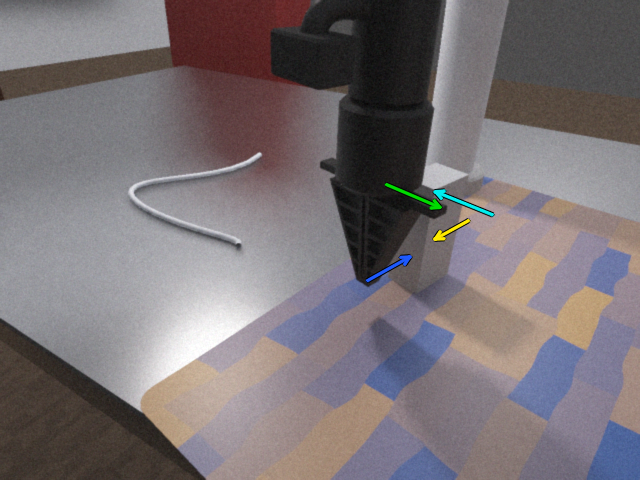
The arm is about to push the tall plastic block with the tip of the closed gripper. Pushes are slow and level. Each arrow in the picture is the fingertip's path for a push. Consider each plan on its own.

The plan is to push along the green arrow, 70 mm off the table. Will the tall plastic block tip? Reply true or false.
true

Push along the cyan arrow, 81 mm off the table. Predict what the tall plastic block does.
It starts to tip over.
